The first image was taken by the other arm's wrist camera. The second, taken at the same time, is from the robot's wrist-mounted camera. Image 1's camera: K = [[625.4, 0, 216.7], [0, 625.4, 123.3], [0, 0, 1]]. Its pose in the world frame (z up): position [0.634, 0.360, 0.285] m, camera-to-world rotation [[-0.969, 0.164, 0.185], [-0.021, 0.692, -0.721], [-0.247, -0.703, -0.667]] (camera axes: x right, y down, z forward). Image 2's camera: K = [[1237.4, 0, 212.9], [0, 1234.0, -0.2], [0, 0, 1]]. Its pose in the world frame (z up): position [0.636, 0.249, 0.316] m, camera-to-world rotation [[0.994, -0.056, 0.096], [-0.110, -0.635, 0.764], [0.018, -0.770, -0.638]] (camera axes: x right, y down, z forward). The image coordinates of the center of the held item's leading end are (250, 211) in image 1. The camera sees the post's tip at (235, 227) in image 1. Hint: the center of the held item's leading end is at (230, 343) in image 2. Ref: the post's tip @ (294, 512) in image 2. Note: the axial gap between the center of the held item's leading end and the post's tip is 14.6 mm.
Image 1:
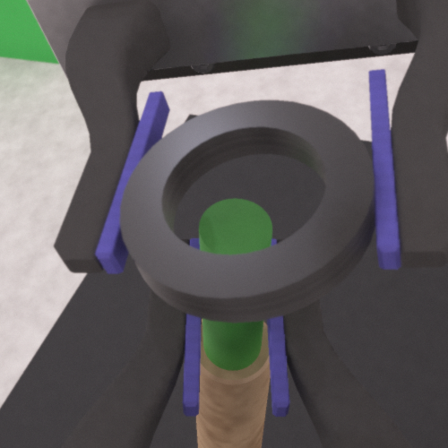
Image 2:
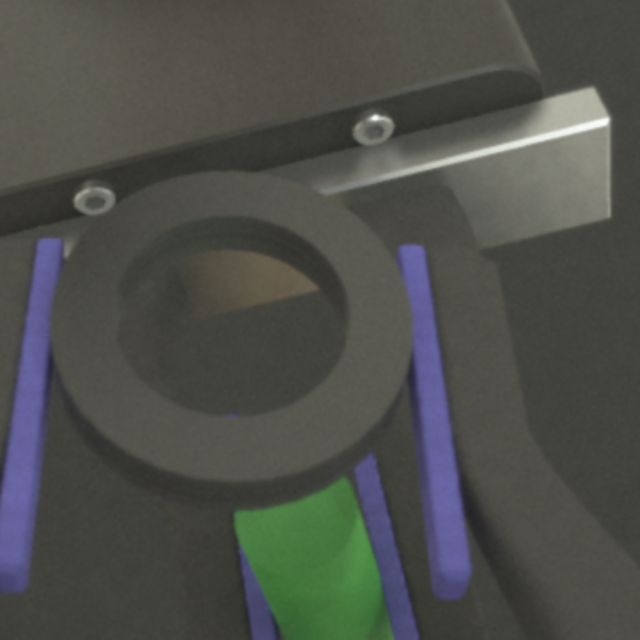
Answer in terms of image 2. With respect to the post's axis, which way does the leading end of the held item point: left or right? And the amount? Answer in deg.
Left, 13.1 deg
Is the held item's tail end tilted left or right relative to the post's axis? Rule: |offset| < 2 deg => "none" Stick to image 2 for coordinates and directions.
Right
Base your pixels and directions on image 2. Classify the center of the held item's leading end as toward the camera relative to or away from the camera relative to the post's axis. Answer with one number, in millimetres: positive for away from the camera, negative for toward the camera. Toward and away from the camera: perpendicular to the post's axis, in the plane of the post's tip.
9
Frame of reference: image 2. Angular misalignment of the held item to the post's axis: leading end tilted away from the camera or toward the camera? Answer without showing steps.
Away
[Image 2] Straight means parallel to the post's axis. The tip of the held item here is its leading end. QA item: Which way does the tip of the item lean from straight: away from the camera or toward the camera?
The tip leans 4.6° away from the camera.
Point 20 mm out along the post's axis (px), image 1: (238, 131)
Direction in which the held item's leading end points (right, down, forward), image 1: [0.24, 0.73, 0.64]
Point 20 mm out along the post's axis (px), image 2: (248, 393)
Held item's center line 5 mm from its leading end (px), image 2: (231, 309)
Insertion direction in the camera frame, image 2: [0.22, 0.73, 0.64]
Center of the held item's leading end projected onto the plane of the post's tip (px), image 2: (263, 429)
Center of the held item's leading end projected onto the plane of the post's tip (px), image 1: (247, 277)
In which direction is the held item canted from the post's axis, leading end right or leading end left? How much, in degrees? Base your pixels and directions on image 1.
Right, 13.8 deg
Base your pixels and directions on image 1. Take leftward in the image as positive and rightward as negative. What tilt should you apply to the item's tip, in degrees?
13.8°
